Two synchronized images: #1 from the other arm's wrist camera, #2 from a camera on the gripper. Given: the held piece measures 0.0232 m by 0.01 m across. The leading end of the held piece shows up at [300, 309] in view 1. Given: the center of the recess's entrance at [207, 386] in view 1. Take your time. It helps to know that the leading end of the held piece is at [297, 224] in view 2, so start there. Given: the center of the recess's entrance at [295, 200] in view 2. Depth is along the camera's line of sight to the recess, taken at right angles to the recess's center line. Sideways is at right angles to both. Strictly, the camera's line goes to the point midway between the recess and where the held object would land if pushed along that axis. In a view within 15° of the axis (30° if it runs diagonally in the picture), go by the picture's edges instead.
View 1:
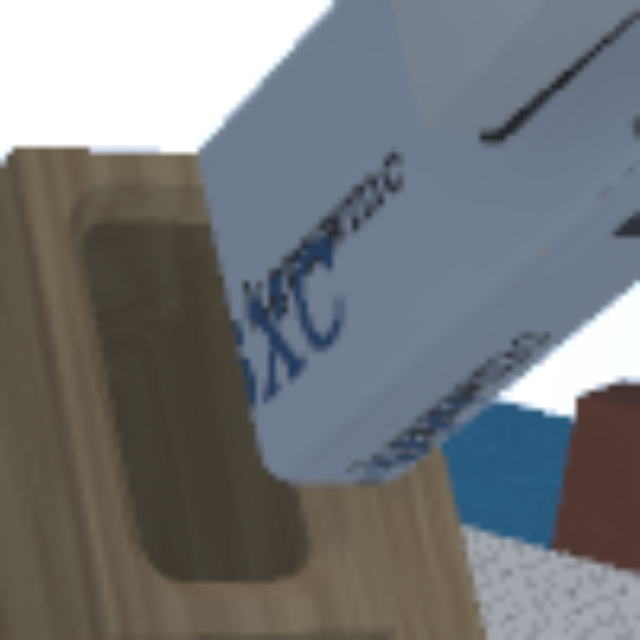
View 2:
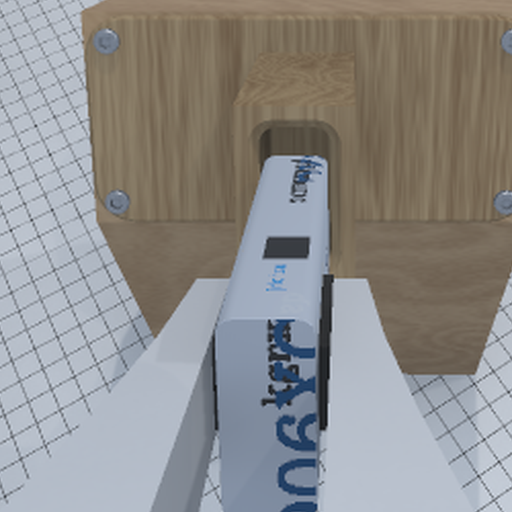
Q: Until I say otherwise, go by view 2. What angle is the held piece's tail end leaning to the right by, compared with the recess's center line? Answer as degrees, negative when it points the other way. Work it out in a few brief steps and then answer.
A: Tip at [297, 224]
50 mm back along its center line: [269, 405]
If it were straight, that would be at [268, 406]
The difference has a component of 1.1 px to the right
At about 9.54 px/mm, that's 1.1 / 9.54 = 0.1 mm
Its tail end leans asin(0.1 / 50) = 0° that way
Answer: 0
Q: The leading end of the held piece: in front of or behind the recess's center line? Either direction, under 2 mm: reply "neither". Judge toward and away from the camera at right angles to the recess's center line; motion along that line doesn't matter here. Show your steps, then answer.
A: View 2: tip at [297, 224], recess at [295, 200]
View 1: tip at [300, 309], recess at [207, 386]
Let g be the gap along the axis, d the offset away from view 2's camera, and s the offset to the right in view 2
s ≈ 0.9 mm
In view 2 it looks 3.7 mm out along the axis: 0.36 g + 0.93 d - 0.01 s = 3.7
In view 1 it looks 7.4 mm out along the axis: 0.61 g - 0.58 d + 0.54 s = 7.4
Solving: g = 11.1 mm, d = -0.3 mm
Answer: neither
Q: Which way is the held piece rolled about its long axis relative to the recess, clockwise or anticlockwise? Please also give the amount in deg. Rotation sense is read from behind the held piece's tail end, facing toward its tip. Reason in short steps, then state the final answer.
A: Across its tip, its midline runs from [265, 224] to [328, 224]
Matched to the recess, that would run from [265, 224] to [328, 224]
So it's rolled about 0°
Answer: 0°
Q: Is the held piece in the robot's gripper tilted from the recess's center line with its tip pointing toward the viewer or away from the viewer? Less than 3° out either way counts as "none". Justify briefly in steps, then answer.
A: Tip at [297, 224]
50 mm back along its center line: [269, 405]
If it were straight, that would be at [268, 406]
The difference has a component of 0.2 px toward the viewer
At about 8.43 px/mm, that's 0.2 / 8.43 = 0.0 mm
Its tail end leans asin(0.0 / 50) = 0° that way
Answer: none
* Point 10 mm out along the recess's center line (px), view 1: [278, 318]
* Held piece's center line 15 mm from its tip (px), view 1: [421, 195]
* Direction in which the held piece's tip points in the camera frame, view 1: [-0.42, 0.36, 0.83]
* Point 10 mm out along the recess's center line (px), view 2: [291, 222]
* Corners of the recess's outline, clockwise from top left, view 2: [257, 130], [330, 130], [331, 269], [261, 268]
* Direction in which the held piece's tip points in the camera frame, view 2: [0.00, -0.24, 0.97]
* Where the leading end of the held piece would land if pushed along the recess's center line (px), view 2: [300, 200]
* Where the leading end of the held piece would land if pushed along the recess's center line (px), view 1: [220, 384]
